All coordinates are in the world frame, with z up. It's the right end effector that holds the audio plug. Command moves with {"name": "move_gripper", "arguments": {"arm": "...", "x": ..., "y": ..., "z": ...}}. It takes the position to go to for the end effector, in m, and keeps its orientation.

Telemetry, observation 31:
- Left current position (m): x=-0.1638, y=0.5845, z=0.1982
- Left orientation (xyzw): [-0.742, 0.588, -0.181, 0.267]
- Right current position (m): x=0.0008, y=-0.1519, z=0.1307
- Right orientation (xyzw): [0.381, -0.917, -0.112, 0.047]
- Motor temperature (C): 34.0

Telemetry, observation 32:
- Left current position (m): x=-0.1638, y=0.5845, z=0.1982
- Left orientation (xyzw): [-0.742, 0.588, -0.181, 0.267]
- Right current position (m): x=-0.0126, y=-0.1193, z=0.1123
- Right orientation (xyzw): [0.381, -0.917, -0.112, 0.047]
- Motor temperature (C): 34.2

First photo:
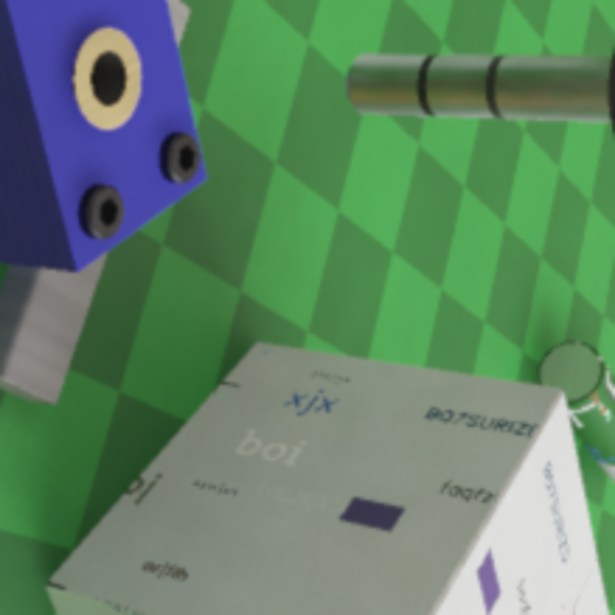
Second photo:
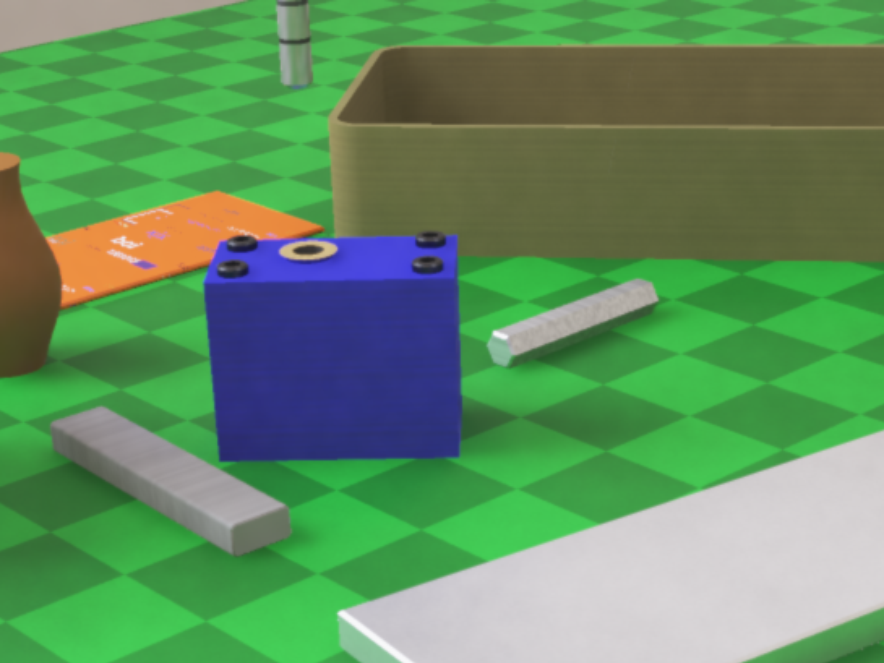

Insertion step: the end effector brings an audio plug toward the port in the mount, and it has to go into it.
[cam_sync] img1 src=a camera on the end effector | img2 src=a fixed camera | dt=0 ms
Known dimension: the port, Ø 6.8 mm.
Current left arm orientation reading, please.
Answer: [-0.742, 0.588, -0.181, 0.267]

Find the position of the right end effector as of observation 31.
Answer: x=0.0008, y=-0.1519, z=0.1307

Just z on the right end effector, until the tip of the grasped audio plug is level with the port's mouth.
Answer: {"name": "move_gripper", "arguments": {"arm": "right", "x": -0.0126, "y": -0.1193, "z": 0.0777}}
